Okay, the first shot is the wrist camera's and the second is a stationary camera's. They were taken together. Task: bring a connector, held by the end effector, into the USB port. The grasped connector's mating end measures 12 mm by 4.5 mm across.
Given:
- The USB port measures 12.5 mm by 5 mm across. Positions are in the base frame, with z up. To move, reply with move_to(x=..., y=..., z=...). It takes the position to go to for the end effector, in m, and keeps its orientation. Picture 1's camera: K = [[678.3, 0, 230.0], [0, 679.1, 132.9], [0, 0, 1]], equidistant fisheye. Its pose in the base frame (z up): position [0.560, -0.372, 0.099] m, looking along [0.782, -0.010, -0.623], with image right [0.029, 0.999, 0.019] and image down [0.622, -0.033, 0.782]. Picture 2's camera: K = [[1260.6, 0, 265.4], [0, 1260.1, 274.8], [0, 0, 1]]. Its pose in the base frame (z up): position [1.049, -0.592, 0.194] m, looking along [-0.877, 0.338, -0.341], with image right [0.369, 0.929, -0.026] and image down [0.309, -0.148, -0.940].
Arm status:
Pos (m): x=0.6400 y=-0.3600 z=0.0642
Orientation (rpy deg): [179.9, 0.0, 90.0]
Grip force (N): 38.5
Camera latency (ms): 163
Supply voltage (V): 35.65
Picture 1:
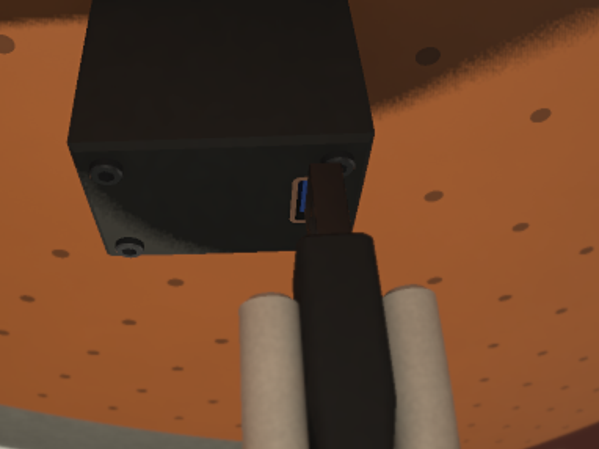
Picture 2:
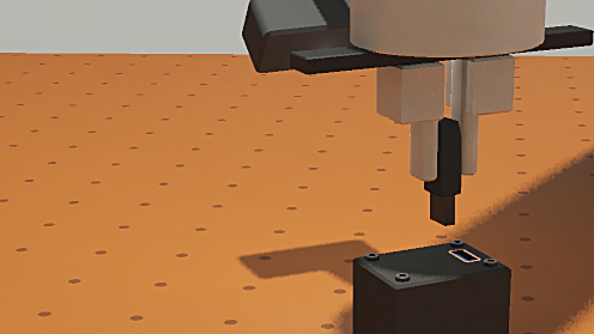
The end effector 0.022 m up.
move_to(x=0.6400, y=-0.3600, z=0.0862)
